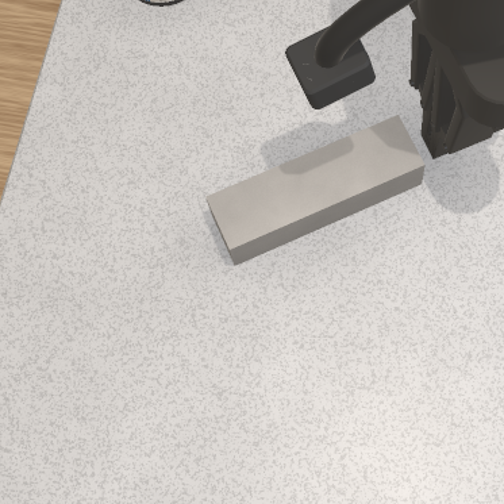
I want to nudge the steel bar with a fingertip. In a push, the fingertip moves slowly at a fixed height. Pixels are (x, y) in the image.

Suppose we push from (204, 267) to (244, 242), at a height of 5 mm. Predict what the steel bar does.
It slides along with almost no turn.
